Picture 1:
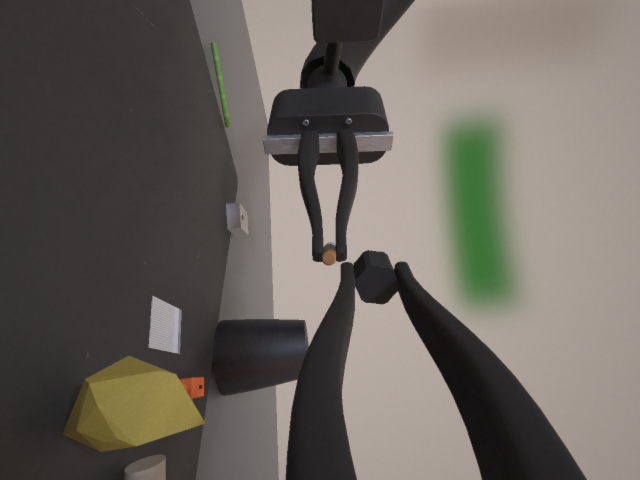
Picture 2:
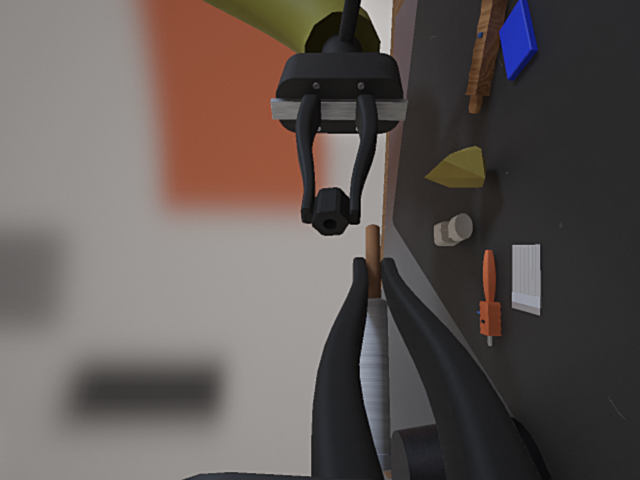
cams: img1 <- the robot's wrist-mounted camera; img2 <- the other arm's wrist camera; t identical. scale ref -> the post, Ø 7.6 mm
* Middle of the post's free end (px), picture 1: (328, 258)
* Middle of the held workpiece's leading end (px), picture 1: (372, 267)
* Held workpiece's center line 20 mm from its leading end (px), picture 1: (376, 285)
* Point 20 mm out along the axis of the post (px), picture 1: (327, 261)
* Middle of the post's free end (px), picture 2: (372, 226)
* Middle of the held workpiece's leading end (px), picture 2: (330, 224)
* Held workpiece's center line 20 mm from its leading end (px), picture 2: (331, 200)
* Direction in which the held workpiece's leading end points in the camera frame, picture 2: [-0.07, 0.73, -0.68]
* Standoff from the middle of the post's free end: 3.3 mm
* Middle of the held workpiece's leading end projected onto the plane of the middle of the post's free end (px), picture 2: (329, 229)
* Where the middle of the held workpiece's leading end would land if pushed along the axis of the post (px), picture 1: (372, 267)
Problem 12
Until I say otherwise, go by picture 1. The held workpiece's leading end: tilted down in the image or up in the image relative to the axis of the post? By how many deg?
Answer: Up, 18.8°
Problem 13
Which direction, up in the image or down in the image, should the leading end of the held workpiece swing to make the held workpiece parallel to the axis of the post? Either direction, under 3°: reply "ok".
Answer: Down
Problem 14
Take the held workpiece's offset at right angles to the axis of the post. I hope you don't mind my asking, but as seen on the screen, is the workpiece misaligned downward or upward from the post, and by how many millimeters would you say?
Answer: Downward, 4.6 mm
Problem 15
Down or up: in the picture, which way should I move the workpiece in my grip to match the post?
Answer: up
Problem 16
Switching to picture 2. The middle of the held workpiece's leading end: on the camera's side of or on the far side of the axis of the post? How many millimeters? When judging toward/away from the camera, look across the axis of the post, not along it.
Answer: Far side, 4.4 mm
